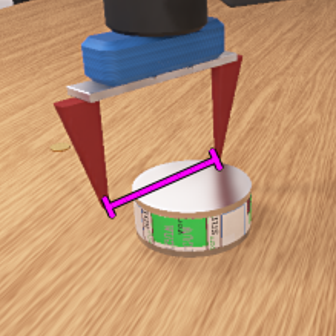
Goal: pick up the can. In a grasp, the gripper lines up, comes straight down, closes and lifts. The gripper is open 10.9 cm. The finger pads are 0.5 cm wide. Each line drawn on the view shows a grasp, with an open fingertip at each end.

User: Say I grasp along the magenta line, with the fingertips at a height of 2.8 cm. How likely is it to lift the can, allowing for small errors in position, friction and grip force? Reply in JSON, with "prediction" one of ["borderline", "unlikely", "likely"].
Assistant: {"prediction": "unlikely"}
